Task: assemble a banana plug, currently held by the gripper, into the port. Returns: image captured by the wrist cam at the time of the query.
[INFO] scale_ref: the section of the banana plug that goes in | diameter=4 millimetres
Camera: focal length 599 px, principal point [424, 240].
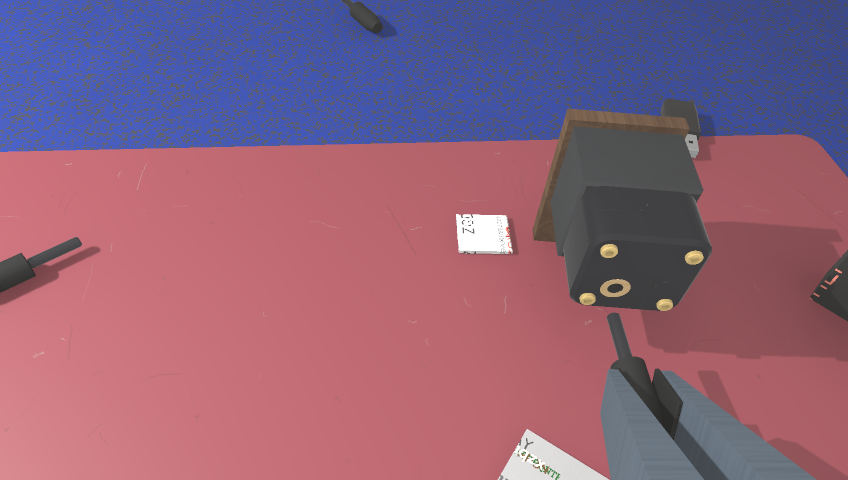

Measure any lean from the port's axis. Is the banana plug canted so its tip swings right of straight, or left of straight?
Left
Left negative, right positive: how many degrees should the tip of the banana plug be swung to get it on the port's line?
5°
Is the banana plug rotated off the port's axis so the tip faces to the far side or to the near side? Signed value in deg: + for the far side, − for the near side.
2
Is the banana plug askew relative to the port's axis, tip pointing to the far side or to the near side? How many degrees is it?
2° to the far side
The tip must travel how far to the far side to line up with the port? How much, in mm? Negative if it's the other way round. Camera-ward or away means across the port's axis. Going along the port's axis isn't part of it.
-3.5
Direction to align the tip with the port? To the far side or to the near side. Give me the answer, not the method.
Near side
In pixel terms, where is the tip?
[612, 315]
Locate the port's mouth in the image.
[615, 288]
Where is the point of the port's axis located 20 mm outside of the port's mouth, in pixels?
[626, 344]
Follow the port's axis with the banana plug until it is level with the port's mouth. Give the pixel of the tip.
[609, 295]
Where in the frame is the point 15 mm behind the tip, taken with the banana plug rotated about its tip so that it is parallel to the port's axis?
[621, 358]
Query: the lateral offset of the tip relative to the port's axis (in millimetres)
4.1
